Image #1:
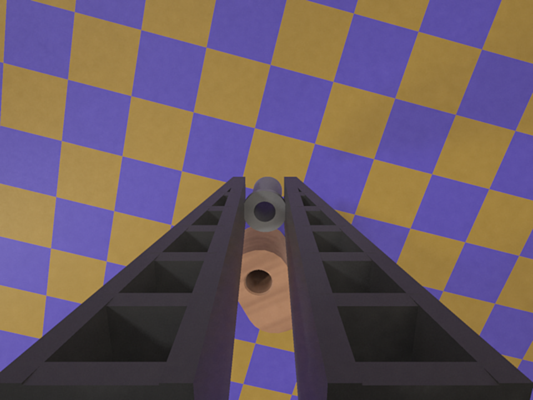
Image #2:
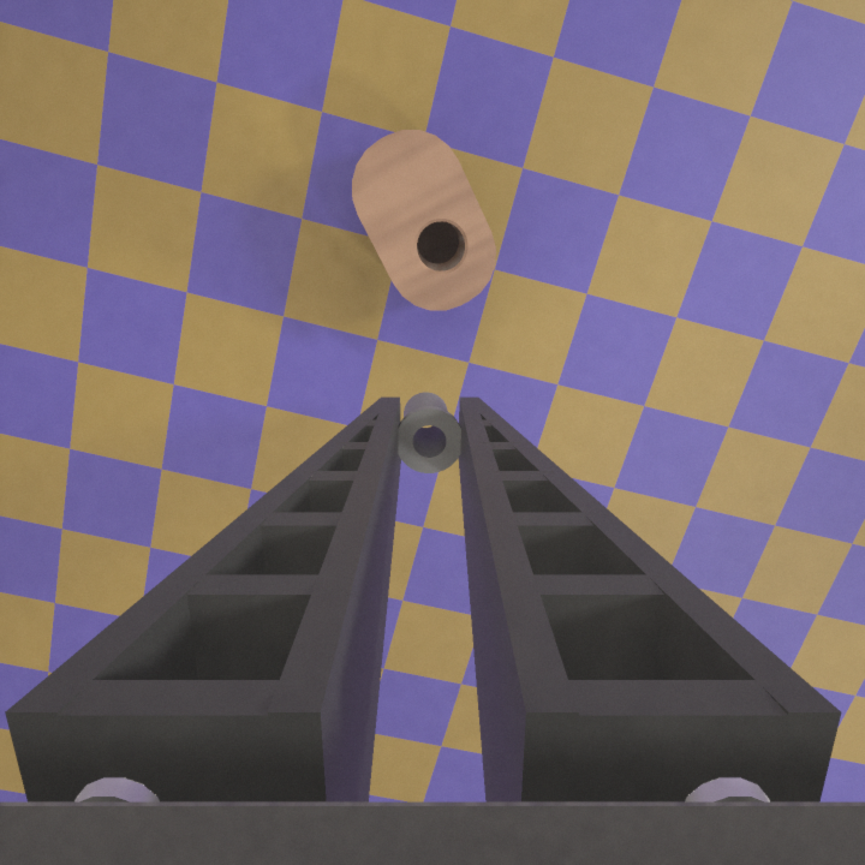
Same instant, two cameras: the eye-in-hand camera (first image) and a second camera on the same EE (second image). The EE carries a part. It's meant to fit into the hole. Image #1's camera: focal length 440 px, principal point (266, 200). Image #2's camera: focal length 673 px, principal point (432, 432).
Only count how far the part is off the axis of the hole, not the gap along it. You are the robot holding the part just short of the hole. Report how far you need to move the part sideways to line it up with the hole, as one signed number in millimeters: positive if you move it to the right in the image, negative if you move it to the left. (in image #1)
-0.8 mm

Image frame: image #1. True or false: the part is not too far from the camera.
True

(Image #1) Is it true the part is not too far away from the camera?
Yes
